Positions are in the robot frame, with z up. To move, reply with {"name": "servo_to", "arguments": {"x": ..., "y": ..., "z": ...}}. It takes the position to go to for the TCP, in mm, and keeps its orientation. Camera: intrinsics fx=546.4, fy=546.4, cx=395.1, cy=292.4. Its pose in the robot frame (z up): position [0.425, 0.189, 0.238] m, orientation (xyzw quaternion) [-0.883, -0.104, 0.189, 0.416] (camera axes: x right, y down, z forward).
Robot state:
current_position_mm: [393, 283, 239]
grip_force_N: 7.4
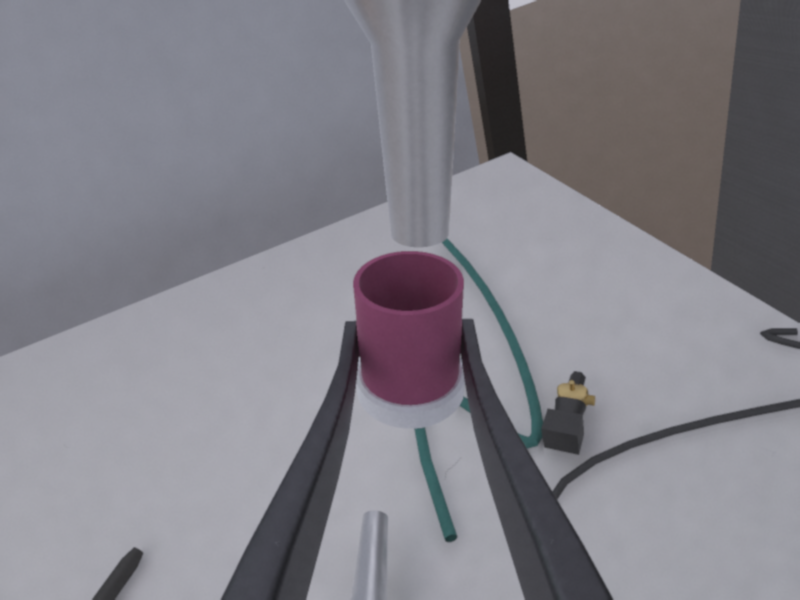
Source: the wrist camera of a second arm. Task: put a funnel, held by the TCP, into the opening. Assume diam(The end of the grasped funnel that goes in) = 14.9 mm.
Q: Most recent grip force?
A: 7.4 N
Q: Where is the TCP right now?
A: [393, 283, 239]
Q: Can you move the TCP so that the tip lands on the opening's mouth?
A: {"name": "servo_to", "arguments": {"x": 388, "y": 281, "z": 228}}
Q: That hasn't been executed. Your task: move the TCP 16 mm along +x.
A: {"name": "servo_to", "arguments": {"x": 409, "y": 283, "z": 239}}
